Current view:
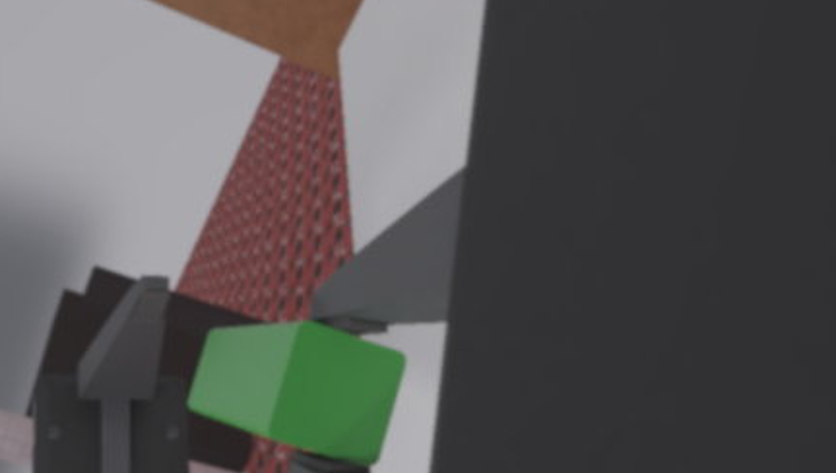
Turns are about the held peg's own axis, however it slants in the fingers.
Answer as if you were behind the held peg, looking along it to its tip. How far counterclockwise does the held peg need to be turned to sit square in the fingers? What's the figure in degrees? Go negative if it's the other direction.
9

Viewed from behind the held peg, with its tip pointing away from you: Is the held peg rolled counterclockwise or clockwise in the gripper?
clockwise

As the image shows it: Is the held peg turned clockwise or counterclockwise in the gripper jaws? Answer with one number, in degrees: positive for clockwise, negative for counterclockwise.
9

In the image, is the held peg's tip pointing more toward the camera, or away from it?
away

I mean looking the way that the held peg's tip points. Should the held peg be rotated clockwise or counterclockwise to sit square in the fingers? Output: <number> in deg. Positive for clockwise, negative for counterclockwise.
-9
